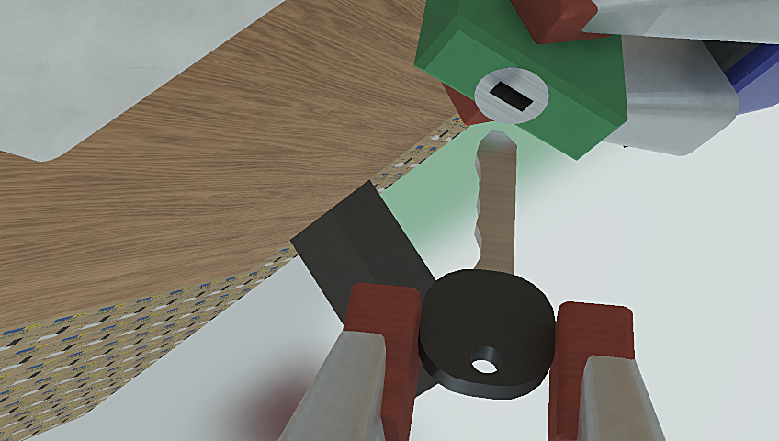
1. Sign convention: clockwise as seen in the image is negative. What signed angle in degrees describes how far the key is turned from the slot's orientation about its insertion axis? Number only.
29

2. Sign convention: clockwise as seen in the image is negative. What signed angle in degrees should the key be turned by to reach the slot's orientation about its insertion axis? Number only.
-29

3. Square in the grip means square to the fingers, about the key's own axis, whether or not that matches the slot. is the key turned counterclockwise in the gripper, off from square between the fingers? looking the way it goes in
no

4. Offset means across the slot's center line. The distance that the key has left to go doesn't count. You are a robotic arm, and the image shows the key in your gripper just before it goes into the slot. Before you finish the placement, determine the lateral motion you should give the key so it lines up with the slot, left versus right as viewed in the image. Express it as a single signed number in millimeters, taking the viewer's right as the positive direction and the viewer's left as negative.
+2.0 mm

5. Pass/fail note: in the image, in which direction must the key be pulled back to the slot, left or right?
Right

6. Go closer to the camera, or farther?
Closer.
